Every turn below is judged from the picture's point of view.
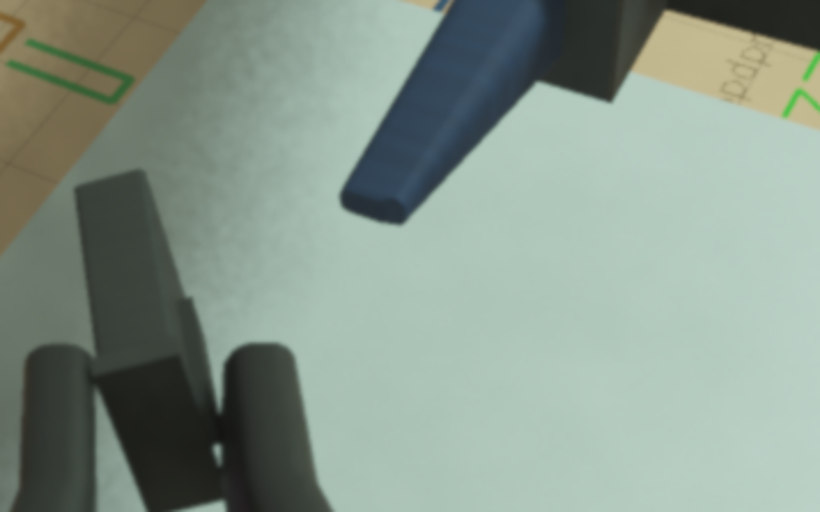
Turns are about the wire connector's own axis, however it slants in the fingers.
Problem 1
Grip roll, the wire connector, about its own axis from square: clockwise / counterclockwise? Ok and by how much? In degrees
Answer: counterclockwise, 15 deg
